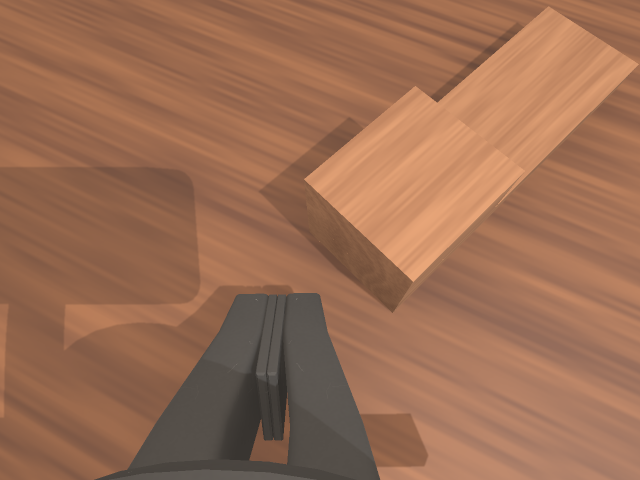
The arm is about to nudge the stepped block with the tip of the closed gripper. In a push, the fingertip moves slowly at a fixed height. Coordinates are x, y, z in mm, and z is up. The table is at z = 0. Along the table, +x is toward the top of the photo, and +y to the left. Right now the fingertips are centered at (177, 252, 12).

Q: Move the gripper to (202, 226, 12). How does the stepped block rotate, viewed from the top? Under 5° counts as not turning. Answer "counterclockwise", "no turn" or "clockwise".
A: no turn
